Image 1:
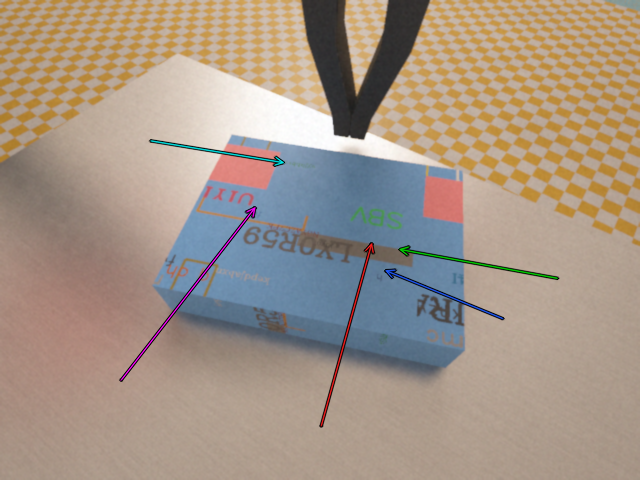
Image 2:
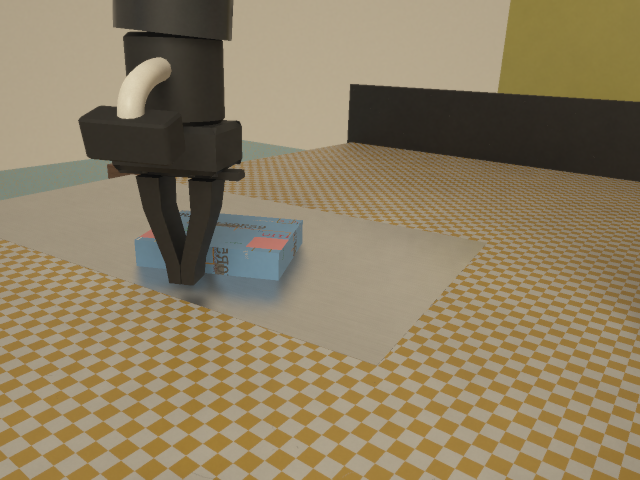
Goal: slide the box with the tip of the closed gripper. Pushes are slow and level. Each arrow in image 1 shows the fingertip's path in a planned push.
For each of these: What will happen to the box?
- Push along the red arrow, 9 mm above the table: It slides, and turns counterclockwise by about 20° (seen from above).
